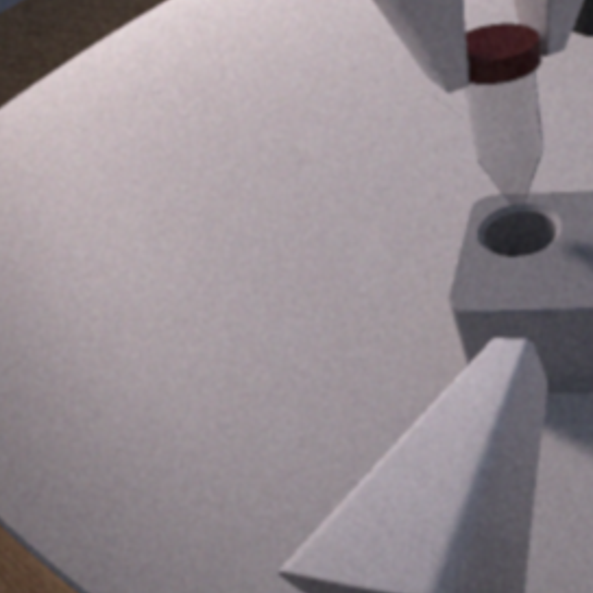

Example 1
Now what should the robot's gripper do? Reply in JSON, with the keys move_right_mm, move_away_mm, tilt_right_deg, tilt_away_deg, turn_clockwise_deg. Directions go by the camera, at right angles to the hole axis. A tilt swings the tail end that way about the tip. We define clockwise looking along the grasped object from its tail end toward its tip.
{"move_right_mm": -0.9, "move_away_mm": -0.4, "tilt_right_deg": 0, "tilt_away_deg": 0, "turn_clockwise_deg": 0}
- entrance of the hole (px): (519, 228)
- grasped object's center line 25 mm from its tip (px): (507, 137)
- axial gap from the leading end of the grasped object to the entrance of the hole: 11 mm
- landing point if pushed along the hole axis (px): (521, 227)
